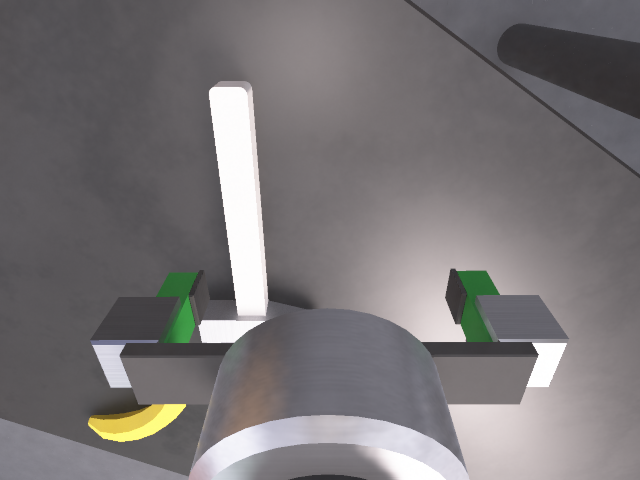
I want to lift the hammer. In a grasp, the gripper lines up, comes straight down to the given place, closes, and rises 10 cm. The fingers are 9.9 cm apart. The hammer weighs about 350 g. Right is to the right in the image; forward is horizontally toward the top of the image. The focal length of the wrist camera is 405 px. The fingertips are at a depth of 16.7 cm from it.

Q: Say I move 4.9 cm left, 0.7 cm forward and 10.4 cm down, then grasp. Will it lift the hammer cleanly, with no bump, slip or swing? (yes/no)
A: no

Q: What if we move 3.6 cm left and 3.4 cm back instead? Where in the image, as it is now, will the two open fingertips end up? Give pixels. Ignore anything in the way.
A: [140, 342] and [356, 342]

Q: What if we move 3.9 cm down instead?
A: [226, 236] and [427, 234]

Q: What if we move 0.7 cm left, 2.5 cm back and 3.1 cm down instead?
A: [215, 285] and [409, 284]

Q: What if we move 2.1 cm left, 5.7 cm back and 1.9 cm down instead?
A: [193, 347] and [380, 347]
